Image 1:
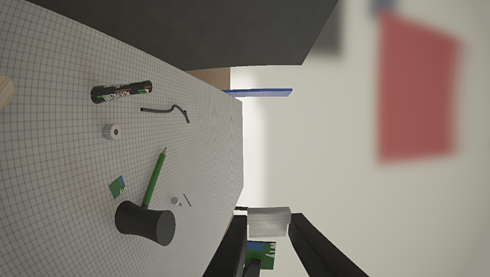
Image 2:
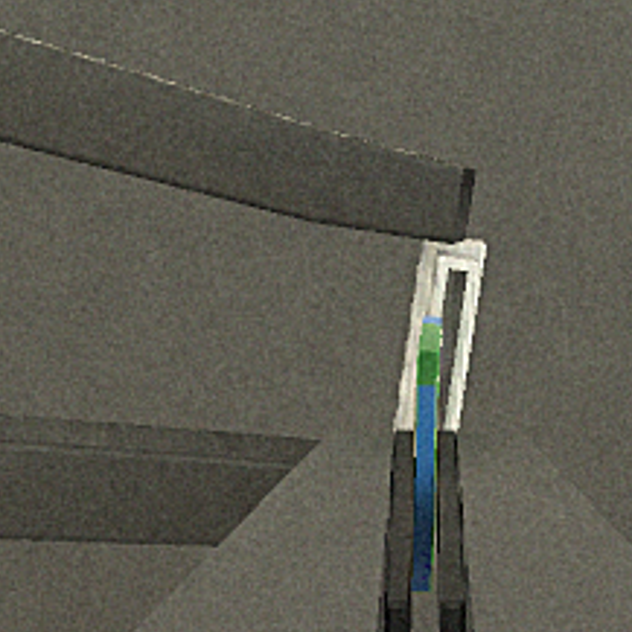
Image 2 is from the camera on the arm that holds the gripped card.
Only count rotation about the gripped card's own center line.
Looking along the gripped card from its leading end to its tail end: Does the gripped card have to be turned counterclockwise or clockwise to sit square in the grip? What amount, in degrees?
Clockwise, 2 degrees

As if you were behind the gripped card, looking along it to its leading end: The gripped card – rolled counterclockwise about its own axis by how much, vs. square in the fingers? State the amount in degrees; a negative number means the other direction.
-2
